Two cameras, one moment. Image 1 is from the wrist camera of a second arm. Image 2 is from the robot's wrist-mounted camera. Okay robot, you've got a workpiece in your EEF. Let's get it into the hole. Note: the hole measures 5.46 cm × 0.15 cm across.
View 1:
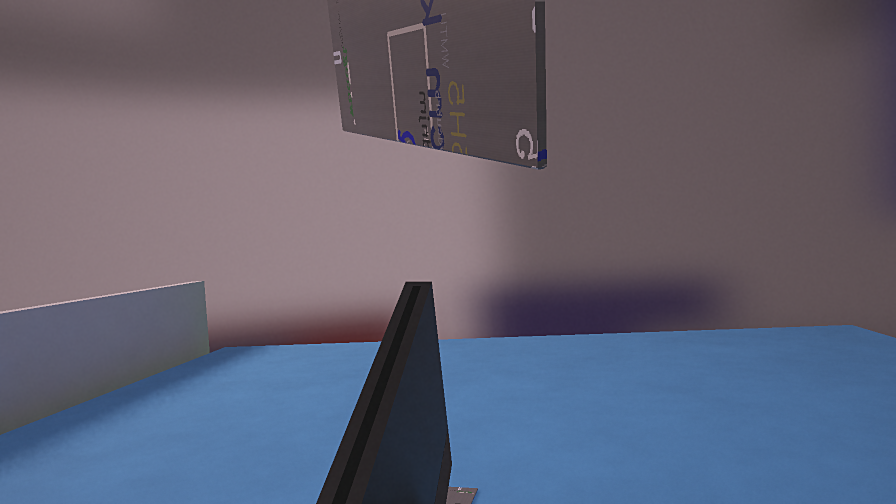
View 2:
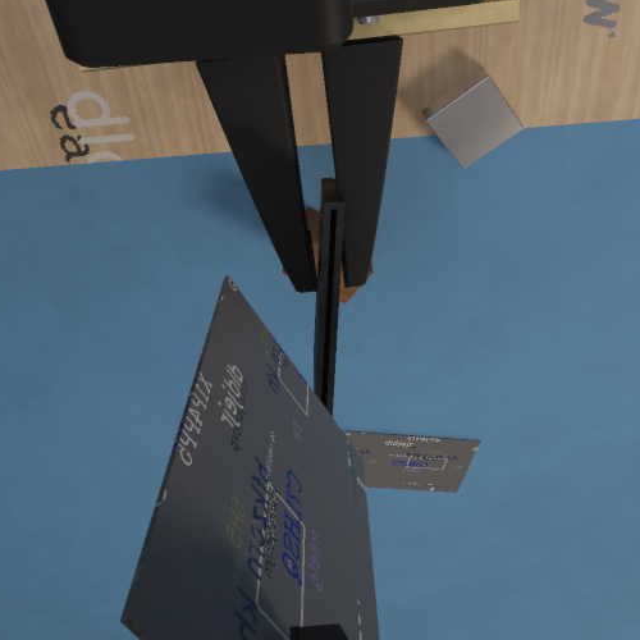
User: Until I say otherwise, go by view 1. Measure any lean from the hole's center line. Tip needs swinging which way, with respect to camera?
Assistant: Away from the camera.
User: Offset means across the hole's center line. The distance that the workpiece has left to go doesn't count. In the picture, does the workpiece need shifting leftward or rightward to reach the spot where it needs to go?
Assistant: It needs shifting leftward.
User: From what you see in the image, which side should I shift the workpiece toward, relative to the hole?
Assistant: The left
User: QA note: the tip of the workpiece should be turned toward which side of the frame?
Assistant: Right
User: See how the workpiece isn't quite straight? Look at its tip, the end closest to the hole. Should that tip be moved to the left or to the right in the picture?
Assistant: Right
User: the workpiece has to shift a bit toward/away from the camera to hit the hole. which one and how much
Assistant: toward, 1.2 mm
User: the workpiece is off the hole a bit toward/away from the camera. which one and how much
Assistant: away, 1.2 mm
